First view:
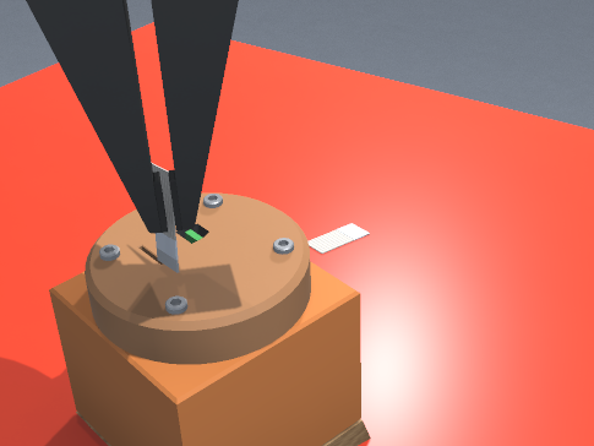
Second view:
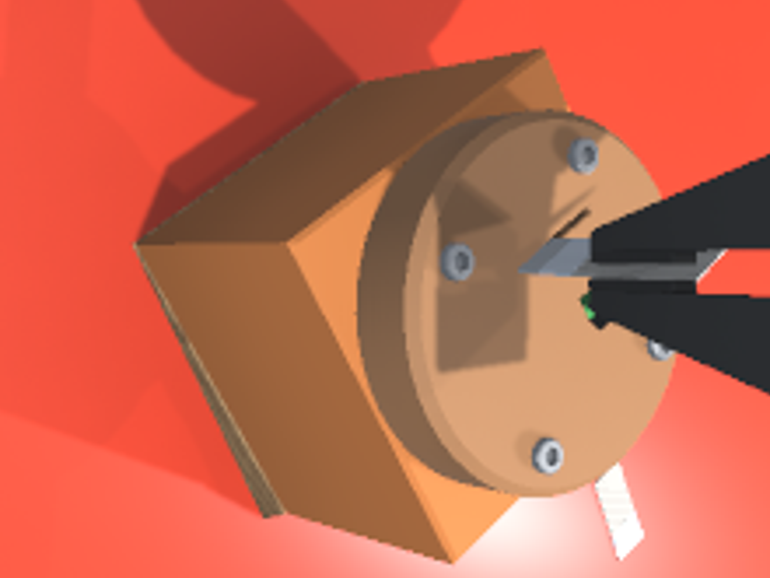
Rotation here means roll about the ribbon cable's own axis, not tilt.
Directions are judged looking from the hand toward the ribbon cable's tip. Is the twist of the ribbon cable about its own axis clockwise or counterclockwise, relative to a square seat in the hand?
Counterclockwise
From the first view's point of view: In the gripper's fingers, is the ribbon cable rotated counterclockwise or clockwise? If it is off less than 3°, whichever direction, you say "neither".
Counterclockwise
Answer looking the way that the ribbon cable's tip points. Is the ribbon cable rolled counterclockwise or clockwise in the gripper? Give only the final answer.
Counterclockwise
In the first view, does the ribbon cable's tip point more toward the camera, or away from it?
Away
